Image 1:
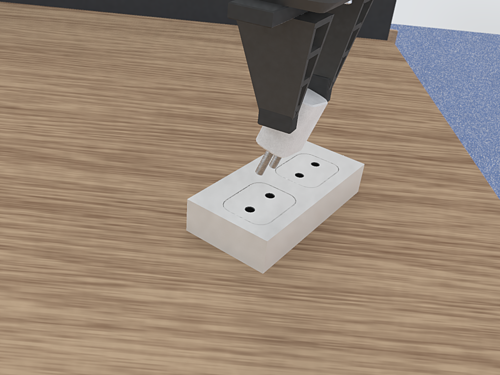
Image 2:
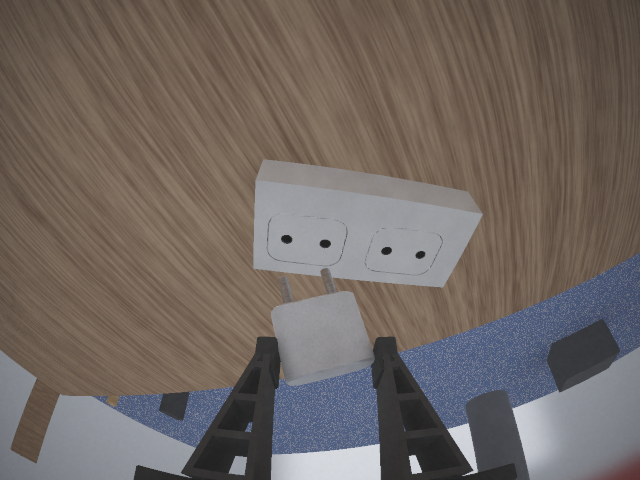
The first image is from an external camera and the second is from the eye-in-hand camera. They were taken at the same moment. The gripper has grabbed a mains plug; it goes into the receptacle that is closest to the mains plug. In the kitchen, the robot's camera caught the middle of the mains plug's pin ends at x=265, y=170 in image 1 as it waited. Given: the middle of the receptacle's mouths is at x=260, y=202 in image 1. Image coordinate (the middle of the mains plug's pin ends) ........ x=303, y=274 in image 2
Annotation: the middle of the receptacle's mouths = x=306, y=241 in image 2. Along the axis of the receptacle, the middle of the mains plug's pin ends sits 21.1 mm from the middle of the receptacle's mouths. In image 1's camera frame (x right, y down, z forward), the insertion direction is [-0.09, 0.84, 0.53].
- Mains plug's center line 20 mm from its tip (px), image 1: x=282, y=138
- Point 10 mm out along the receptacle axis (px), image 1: x=261, y=187
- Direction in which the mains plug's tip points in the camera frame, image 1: [-0.43, 0.81, 0.39]
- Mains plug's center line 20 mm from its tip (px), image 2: x=314, y=315
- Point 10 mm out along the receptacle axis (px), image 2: x=305, y=255
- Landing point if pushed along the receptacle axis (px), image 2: x=305, y=243
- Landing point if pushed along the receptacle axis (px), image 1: x=261, y=203
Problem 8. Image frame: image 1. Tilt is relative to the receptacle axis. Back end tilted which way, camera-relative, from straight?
Away from the camera.
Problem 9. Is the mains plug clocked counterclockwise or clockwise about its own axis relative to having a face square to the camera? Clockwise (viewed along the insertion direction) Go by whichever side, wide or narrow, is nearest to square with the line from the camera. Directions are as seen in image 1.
Clockwise
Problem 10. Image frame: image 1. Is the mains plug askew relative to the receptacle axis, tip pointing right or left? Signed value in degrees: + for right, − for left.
-20
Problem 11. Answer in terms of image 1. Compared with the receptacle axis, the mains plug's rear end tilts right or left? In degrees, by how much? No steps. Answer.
20° right
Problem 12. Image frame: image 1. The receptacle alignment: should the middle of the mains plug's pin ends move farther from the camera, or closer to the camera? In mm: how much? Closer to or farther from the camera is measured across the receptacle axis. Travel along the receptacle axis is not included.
0.6 mm farther
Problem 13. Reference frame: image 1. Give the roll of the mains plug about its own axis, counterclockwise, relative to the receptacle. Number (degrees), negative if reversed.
+8
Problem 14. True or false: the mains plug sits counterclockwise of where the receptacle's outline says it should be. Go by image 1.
True.
